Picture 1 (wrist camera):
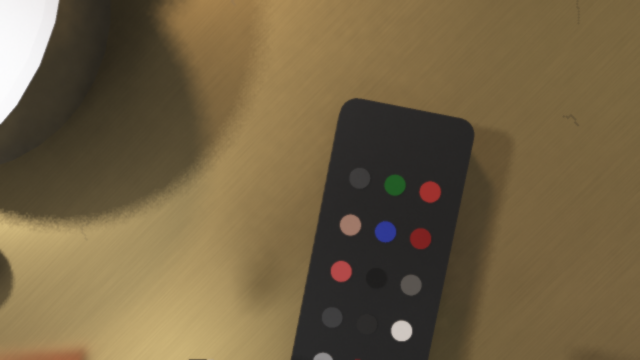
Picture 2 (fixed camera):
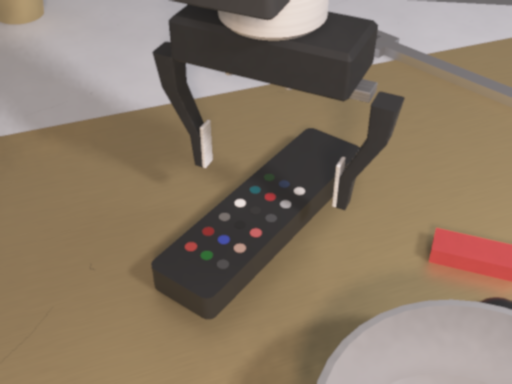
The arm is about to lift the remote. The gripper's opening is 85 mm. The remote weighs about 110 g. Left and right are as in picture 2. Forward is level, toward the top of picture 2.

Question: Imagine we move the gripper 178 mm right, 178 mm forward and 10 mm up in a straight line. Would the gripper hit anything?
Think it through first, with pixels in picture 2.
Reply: Path of the gripper's tip: [269, 182] to [484, 33]
Height above the table: 36 mm to 46 mm
Nothing is in the way.
Answer: No.
